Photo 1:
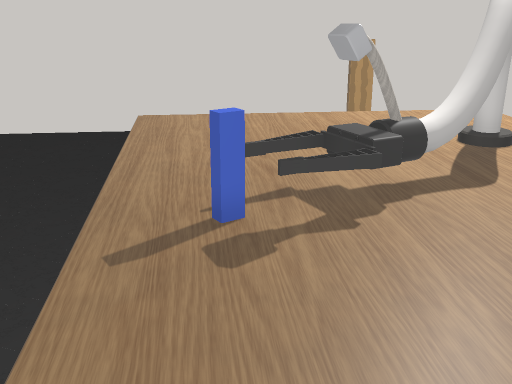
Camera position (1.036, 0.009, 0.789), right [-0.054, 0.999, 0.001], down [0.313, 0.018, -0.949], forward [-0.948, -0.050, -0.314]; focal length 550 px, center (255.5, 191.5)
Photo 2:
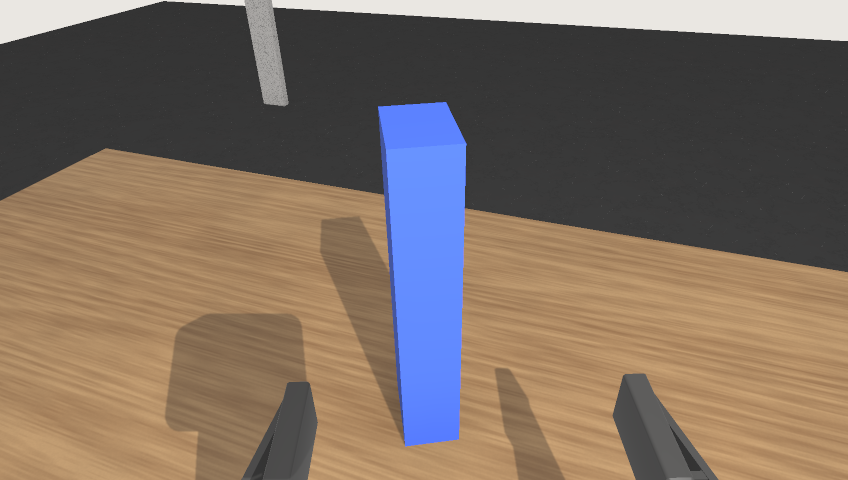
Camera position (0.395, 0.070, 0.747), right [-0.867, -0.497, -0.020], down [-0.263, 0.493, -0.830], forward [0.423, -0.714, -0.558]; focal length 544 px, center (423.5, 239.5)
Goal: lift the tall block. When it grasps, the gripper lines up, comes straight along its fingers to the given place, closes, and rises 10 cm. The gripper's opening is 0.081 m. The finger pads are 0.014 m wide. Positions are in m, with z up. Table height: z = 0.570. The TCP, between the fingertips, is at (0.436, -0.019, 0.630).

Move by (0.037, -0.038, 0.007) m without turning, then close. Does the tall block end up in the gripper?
Yes
